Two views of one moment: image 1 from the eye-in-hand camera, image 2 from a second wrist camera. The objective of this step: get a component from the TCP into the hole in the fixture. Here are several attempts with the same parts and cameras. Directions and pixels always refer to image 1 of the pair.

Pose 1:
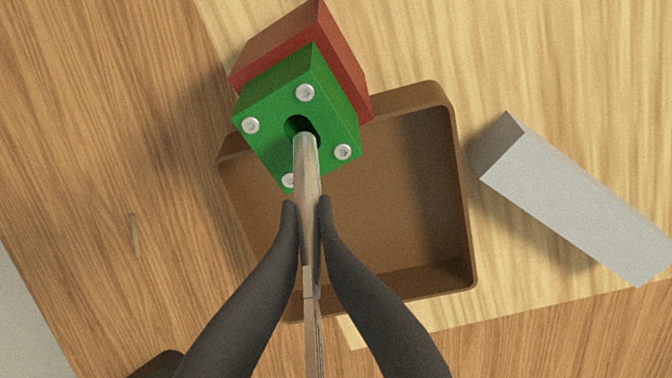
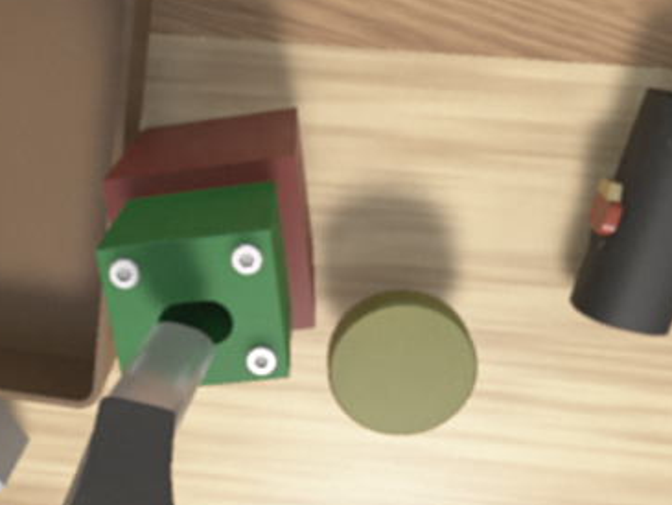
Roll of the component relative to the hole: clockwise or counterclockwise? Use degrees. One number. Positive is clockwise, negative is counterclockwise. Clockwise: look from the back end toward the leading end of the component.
+24
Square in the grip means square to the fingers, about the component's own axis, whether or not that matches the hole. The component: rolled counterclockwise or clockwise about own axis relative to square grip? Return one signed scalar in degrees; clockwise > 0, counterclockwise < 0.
0
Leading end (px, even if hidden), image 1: (305, 143)
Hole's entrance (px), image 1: (302, 134)
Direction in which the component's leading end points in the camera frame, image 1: [-0.03, -0.63, 0.78]

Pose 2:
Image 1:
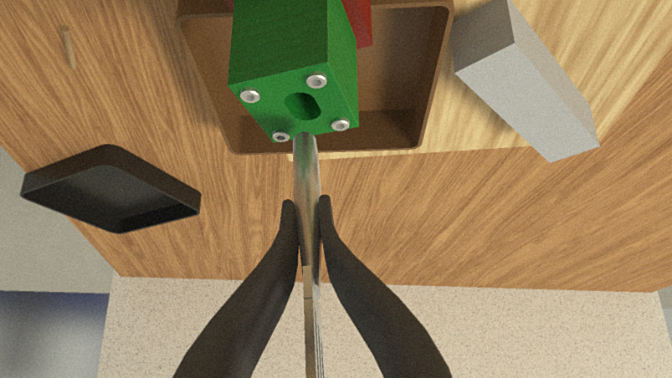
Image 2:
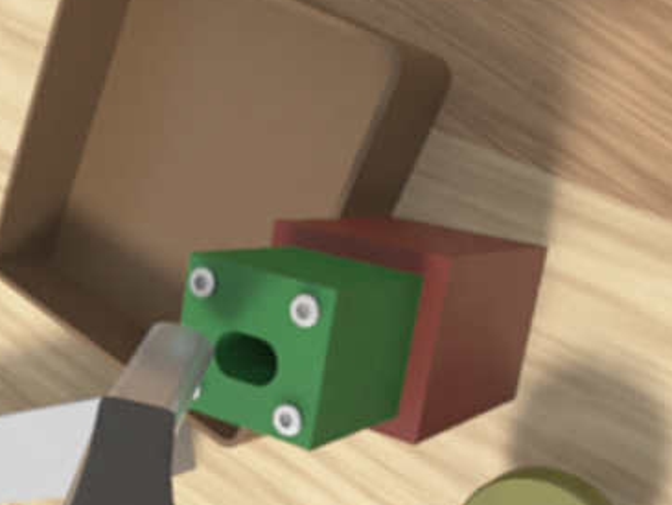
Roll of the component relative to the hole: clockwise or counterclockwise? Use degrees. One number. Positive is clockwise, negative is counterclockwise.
+12
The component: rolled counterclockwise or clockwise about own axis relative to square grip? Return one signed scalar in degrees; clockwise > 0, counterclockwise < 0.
0
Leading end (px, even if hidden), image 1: (305, 143)
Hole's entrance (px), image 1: (303, 106)
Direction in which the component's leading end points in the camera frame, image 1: [-0.03, -0.63, 0.78]

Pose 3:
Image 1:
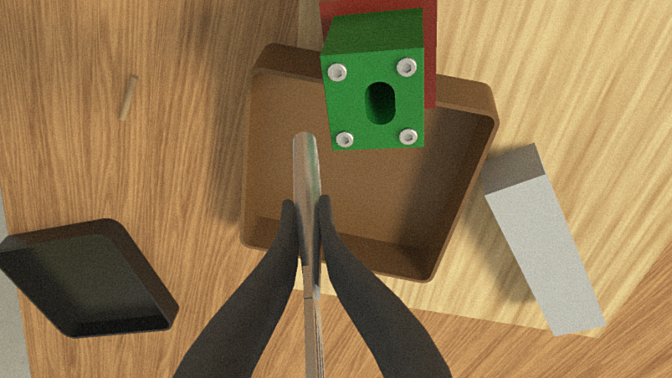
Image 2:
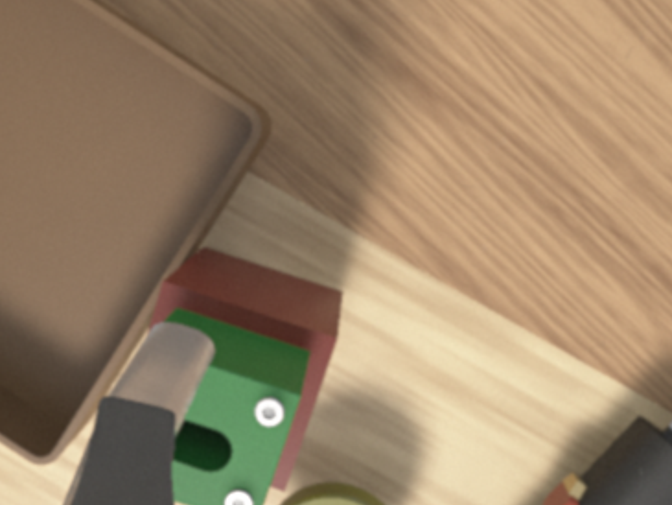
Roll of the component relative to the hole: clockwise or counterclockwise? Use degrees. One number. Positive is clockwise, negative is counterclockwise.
0
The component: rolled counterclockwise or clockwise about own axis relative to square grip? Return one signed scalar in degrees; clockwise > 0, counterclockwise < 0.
0
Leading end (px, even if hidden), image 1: (305, 143)
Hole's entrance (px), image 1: (380, 103)
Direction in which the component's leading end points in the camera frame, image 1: [-0.03, -0.63, 0.78]

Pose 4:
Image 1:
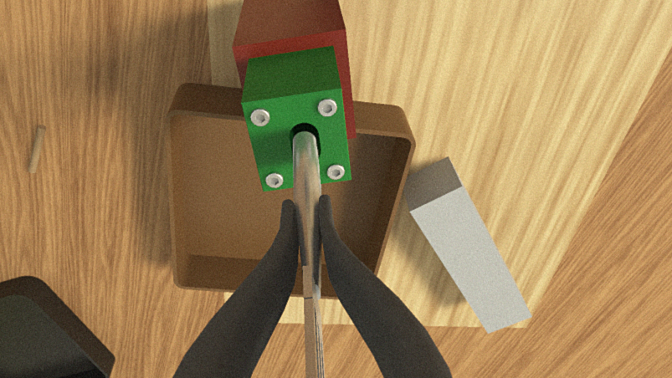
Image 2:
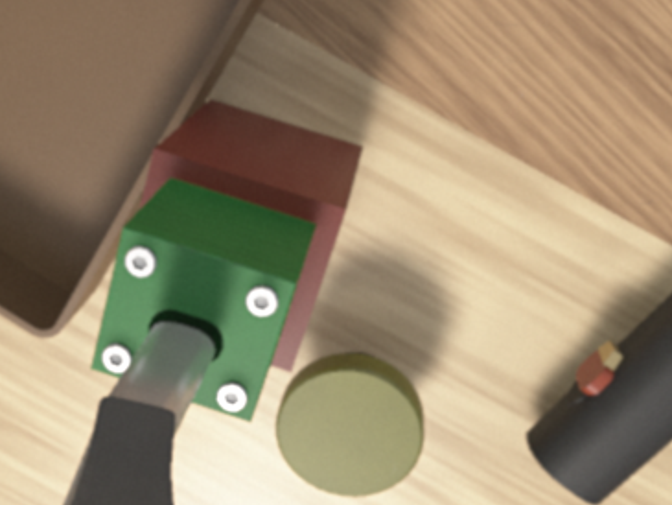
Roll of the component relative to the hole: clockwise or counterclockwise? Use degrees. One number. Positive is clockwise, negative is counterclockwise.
0
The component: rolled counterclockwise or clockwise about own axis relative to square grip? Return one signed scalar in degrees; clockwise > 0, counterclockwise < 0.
0
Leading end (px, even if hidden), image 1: (305, 143)
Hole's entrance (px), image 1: (305, 143)
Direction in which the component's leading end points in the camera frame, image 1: [-0.03, -0.63, 0.78]

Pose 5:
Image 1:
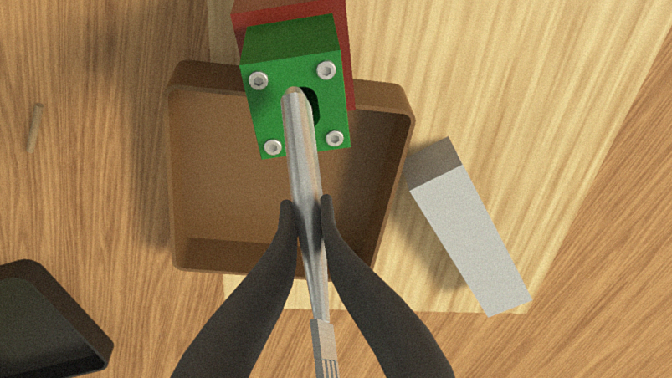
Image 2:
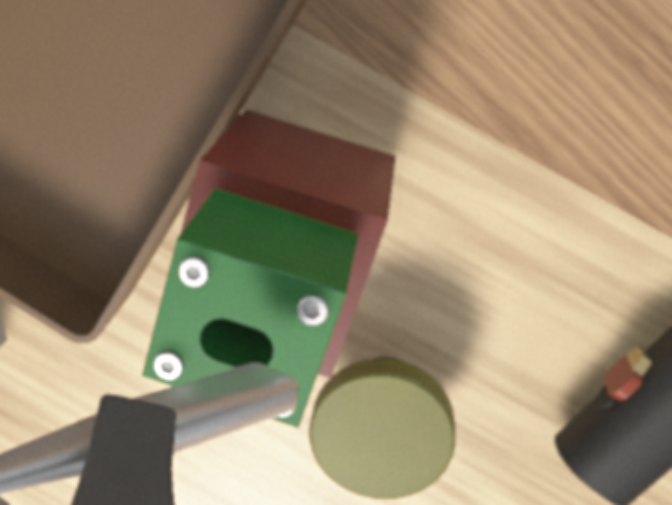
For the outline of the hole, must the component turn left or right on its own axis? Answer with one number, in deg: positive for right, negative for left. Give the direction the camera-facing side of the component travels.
+10
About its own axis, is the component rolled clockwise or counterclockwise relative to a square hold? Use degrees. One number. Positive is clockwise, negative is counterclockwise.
-10
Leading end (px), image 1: (295, 93)
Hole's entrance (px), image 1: (304, 108)
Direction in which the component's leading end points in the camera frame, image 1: [-0.11, -0.94, 0.31]
